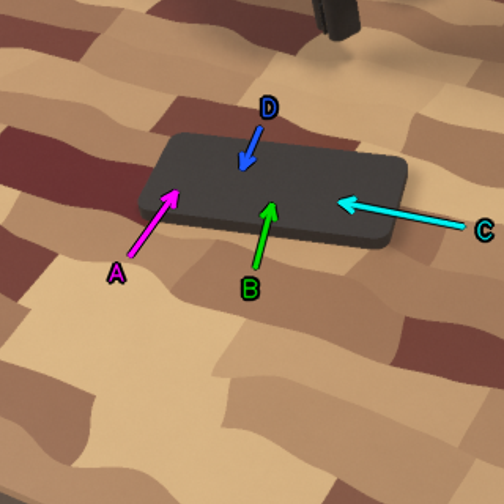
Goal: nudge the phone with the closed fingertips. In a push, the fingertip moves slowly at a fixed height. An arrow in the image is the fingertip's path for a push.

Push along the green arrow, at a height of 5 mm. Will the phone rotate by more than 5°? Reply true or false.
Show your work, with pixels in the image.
The push goes from [255, 267] to [271, 205].
In the image, it goes mostly up.
The center of mass is at [274, 188].
The push's line passes through the center of mass.
Pushing up, through the center of mass, slides it with almost no turn.
Answer: false
